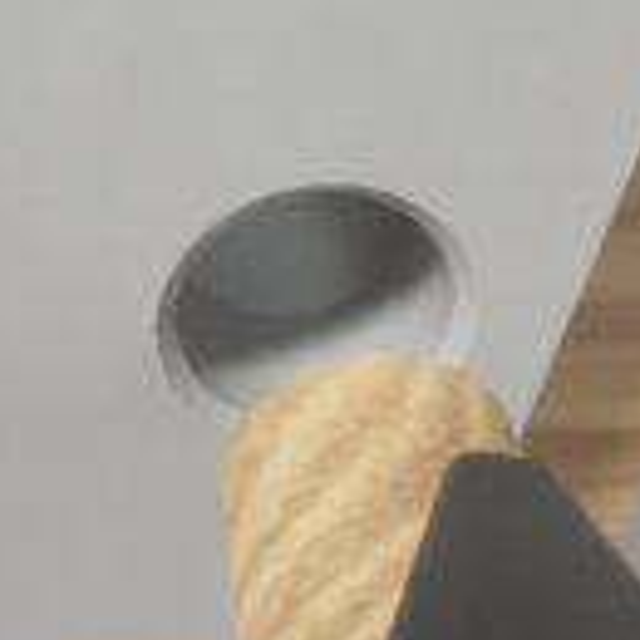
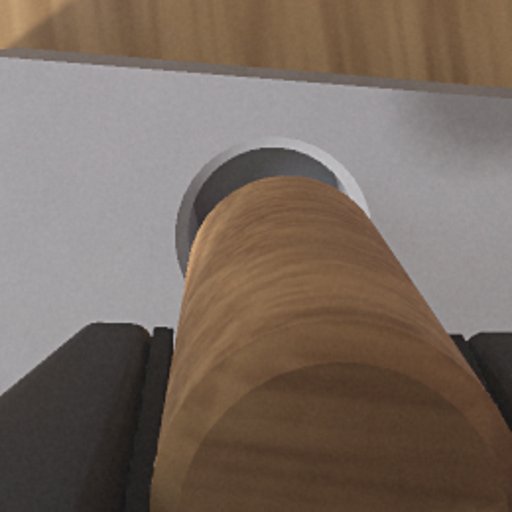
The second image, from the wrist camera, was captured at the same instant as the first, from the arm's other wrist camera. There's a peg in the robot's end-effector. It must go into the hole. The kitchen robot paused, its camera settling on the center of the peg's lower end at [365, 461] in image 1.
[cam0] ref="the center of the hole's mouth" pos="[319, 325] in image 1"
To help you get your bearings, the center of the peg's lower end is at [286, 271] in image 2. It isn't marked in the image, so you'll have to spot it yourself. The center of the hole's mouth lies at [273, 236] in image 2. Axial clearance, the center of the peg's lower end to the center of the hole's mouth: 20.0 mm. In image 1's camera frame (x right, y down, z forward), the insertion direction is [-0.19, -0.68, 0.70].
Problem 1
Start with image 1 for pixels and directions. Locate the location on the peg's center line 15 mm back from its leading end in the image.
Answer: [396, 581]

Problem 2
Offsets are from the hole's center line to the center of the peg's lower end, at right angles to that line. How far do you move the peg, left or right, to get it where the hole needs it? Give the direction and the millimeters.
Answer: 1.1 mm left

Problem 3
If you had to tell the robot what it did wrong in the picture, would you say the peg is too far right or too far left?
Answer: I'd say it's too far right.

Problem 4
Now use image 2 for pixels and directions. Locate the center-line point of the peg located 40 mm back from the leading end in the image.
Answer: [325, 451]

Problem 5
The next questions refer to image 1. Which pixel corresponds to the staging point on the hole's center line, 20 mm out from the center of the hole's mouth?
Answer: [351, 456]

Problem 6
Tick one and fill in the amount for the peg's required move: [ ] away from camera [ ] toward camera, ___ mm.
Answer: Toward camera, 1.0 mm

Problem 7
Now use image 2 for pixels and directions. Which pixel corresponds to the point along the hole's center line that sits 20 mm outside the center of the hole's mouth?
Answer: [282, 282]

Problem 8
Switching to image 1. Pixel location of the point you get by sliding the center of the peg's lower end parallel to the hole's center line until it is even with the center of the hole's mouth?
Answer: [331, 331]

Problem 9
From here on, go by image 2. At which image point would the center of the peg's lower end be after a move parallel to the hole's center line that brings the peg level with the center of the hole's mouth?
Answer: [277, 227]
